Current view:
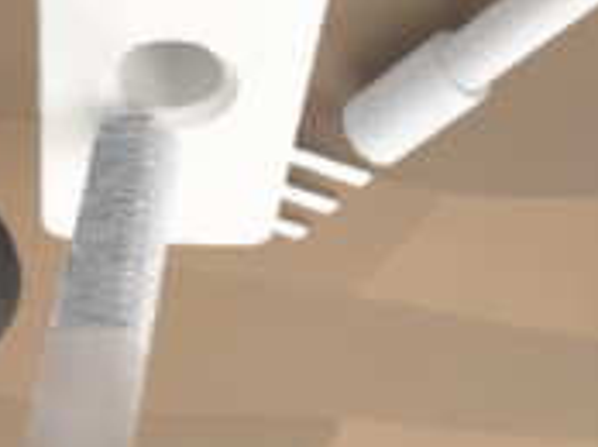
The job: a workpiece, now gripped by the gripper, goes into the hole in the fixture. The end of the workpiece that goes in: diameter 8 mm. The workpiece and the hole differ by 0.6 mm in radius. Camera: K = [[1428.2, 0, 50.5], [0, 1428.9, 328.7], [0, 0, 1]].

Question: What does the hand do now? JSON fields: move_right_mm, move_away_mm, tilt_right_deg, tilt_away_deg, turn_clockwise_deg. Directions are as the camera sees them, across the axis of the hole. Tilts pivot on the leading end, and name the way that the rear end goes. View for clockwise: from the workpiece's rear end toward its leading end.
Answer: {"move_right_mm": 2.6, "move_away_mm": -6.3, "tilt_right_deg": 6, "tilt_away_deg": 11, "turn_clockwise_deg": 0}
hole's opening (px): x=169, y=87
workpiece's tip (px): x=138, y=143
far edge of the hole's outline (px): x=168, y=121
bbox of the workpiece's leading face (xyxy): [95, 109, 181, 175]
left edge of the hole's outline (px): x=115, y=86
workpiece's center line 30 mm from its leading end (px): x=85, y=408
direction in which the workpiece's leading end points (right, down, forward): [0.17, -0.74, 0.65]
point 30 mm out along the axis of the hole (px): x=163, y=403
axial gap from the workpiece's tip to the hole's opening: 1.2 mm
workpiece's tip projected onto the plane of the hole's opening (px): x=138, y=132
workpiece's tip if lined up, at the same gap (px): x=169, y=98
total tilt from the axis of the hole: 12.9°
